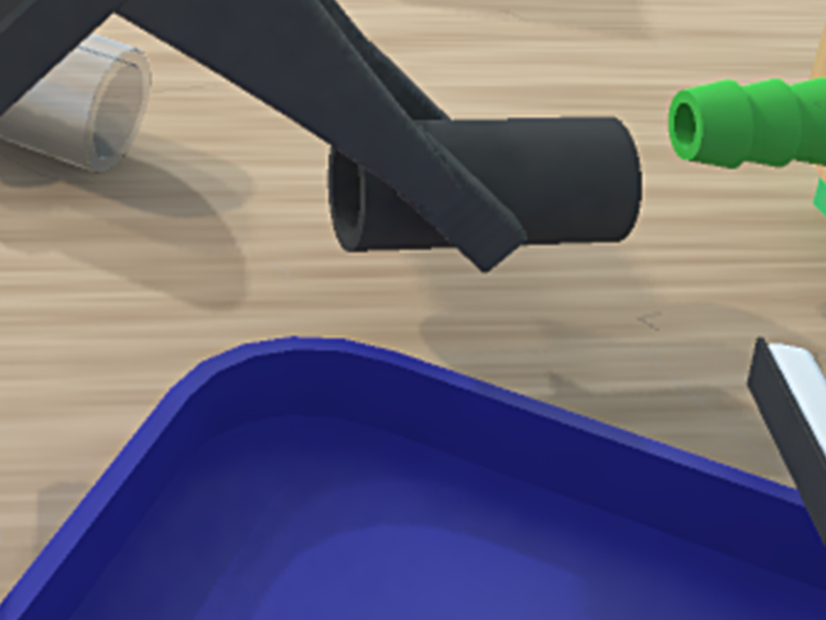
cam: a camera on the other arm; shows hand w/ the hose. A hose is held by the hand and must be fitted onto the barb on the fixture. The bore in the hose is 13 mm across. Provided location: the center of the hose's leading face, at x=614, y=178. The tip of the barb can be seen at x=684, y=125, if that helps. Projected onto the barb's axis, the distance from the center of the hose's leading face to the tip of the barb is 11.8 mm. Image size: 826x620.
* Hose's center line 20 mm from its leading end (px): x=474, y=183
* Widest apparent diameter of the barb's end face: 71 px
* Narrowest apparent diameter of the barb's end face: 34 px
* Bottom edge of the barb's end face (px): x=686, y=160
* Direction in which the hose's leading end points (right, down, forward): [0.98, -0.01, 0.19]
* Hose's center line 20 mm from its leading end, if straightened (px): x=474, y=183
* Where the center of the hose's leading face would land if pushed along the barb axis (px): x=694, y=176
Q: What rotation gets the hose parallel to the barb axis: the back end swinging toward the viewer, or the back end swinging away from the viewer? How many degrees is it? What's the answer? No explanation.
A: 0 deg
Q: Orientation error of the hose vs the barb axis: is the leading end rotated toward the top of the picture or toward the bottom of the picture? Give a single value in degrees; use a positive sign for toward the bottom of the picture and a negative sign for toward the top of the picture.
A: 0
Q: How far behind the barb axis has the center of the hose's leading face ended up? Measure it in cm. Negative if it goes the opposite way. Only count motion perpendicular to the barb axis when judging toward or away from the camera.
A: -0.2
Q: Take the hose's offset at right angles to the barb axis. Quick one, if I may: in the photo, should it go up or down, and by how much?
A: Up, 7 mm
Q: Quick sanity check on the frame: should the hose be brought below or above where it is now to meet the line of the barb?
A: Above
